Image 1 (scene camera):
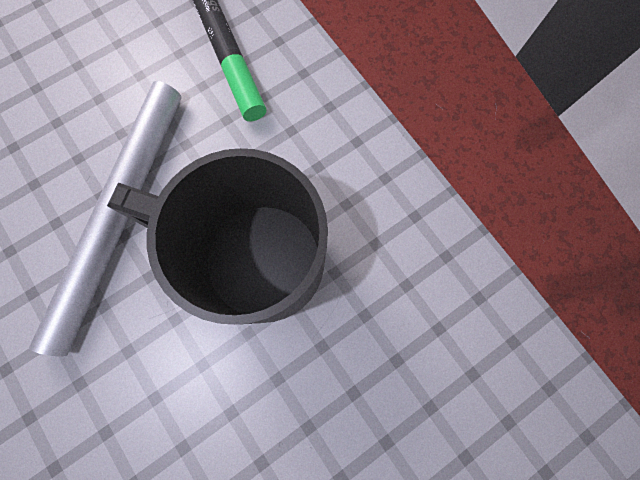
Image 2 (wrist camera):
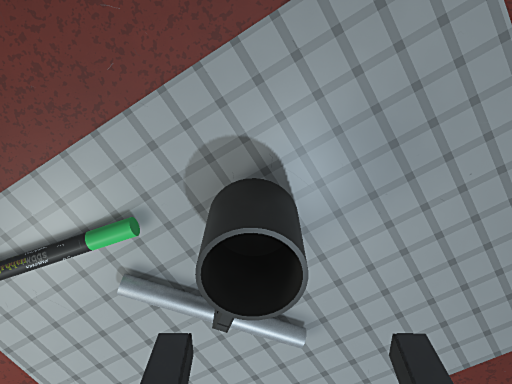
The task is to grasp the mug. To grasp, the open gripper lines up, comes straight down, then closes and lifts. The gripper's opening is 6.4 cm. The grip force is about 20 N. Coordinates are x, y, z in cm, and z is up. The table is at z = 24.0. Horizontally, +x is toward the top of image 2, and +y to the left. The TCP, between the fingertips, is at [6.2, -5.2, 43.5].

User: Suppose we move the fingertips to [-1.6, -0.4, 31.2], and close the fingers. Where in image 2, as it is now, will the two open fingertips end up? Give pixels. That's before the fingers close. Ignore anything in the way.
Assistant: [156, 290] and [250, 290]

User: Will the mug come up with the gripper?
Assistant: Yes
